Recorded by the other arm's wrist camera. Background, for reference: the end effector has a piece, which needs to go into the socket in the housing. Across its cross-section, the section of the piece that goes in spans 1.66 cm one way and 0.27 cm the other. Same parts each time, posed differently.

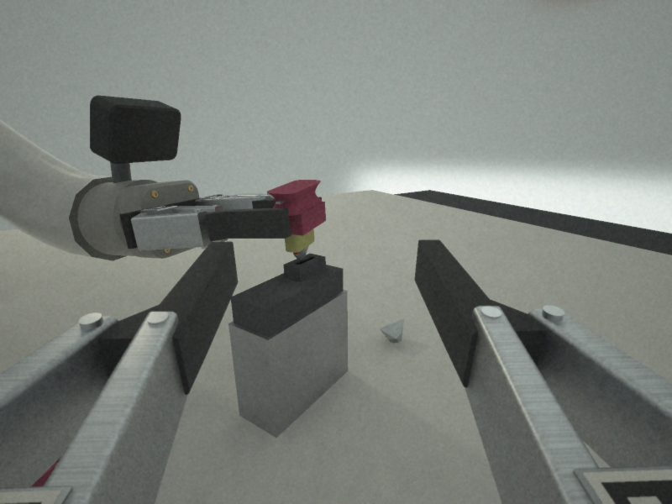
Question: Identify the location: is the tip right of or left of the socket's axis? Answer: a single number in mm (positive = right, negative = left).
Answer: -2.1
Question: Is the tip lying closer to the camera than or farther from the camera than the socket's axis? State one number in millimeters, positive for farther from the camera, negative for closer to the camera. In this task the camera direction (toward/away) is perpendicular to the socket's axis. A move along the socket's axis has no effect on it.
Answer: 0.8
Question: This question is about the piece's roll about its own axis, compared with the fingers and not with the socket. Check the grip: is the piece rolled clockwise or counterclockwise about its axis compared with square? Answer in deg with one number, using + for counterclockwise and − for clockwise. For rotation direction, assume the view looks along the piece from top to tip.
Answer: 0
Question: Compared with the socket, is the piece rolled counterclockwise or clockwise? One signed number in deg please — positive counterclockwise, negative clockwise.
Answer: 11
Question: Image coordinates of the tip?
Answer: (301, 258)
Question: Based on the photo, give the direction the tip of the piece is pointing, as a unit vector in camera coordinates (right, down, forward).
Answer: [0.05, 0.93, 0.37]

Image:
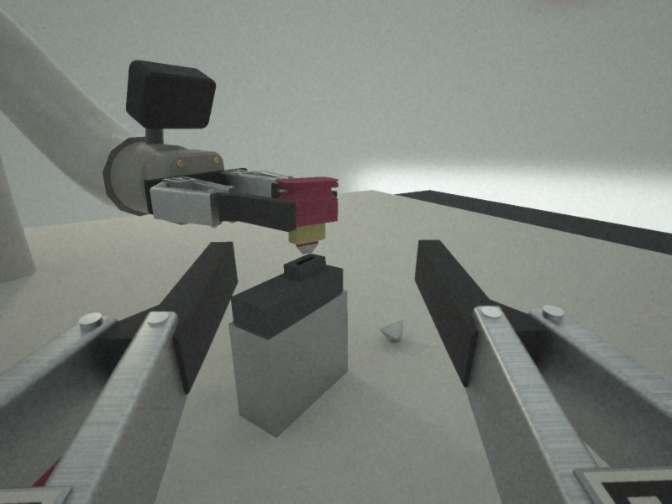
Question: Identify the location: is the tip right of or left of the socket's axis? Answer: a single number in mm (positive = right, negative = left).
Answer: 1.7
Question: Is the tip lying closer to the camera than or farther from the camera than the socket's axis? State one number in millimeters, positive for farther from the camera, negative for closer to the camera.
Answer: 2.0
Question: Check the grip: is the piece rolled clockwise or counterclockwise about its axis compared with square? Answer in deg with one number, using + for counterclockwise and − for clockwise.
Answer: -21
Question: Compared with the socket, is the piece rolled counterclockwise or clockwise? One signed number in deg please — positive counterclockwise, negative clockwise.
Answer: -18
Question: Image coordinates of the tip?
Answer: (307, 253)
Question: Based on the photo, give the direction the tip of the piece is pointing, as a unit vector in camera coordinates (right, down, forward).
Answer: [-0.03, 0.95, 0.31]
